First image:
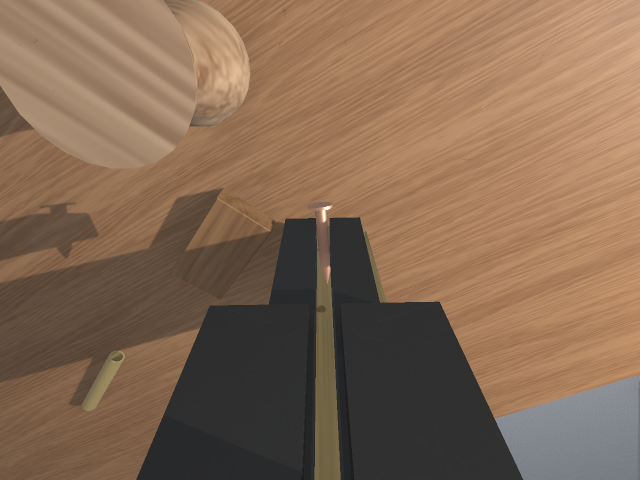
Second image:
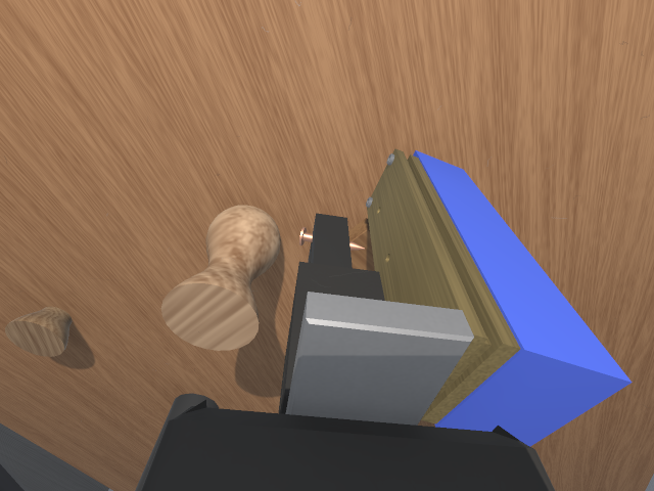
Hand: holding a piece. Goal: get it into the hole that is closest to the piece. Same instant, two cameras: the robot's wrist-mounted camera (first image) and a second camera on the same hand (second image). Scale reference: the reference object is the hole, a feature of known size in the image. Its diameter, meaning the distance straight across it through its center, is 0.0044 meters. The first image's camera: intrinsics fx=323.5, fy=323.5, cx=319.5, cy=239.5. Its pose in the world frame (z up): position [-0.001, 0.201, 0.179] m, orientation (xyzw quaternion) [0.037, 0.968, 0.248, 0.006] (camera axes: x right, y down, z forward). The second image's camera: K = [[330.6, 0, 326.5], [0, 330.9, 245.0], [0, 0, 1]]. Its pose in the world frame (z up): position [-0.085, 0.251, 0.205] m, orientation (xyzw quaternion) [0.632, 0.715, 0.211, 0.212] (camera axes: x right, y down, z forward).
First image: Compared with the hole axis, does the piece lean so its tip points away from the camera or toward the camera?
toward
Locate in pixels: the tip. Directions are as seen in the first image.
[327, 283]
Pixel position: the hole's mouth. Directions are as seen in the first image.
[320, 308]
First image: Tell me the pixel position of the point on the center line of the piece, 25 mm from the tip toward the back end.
[321, 218]
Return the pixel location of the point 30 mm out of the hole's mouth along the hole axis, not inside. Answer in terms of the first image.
[335, 242]
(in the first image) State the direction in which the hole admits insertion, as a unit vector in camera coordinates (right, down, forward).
[-0.17, 0.86, 0.47]
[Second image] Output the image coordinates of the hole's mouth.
[387, 258]
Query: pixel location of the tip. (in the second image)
[364, 248]
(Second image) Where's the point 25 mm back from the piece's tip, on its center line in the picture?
[312, 238]
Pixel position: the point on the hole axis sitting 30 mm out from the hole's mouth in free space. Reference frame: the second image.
[327, 238]
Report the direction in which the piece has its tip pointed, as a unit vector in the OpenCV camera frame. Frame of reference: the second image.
[0.97, 0.20, -0.12]
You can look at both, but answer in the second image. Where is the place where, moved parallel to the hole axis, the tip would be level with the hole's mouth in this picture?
[388, 256]
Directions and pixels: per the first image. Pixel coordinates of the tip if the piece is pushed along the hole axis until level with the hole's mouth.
[321, 307]
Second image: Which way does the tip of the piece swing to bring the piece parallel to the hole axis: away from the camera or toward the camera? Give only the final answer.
away
